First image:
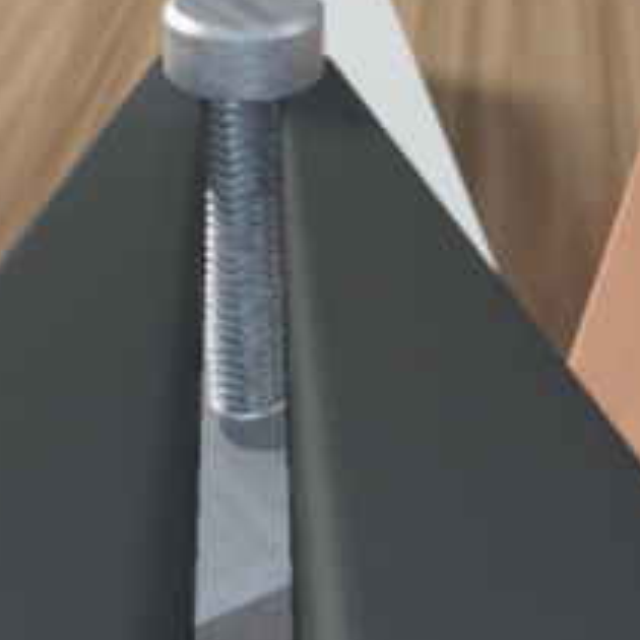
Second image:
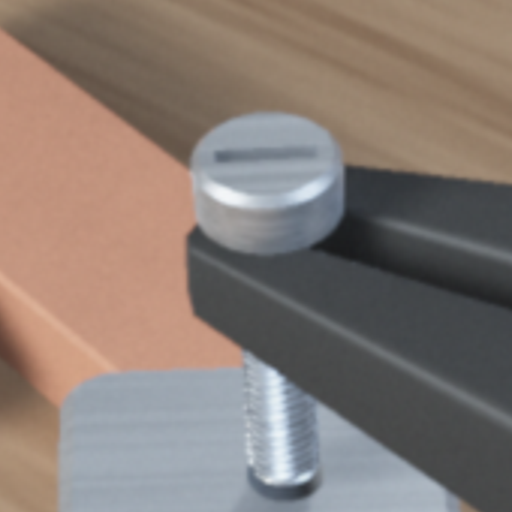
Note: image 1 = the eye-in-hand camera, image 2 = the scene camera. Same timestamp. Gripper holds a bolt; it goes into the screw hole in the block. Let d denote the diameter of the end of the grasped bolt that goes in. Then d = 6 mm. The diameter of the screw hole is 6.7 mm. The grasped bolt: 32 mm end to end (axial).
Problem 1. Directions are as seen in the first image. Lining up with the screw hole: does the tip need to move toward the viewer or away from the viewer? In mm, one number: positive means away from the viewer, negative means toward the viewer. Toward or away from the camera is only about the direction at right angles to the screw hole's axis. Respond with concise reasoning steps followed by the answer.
The first image: tip at (247, 398), screw hole at (262, 423)
The second image: tip at (285, 461), screw hole at (286, 473)
Let g be the gap along the axis, d the offset away from the first image's camera, and s the offset to the right in the first image
s ≈ -1.1 mm
In the first image it looks 1.8 mm out along the axis: 0.8 g + 0.6 d = 1.8
In the second image it looks -0.1 mm across the axis (right is positive): -0.87 d + 0.5 s = -0.1
Solving: g = 2.6 mm, d = -0.5 mm
Final answer: 0.5

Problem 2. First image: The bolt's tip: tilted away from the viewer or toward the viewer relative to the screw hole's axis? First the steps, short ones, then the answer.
Tip at (247, 398)
30 mm back along its center line: (244, 30)
If it were straight, that would be at (247, 38)
The difference has a component of 7.6 px away from the viewer
At about 6.06 px/mm, that's 7.6 / 6.06 = 1.3 mm
Its top leans asin(1.3 / 30) = 2° that way, so its tip points toward the viewer
Final answer: Toward
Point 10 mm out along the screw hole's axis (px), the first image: (263, 310)
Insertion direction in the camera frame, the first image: [0.00, 0.94, 0.33]
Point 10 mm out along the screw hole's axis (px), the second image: (285, 387)
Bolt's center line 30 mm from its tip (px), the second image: (267, 177)
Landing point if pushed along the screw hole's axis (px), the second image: (285, 484)
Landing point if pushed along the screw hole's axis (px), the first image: (247, 428)
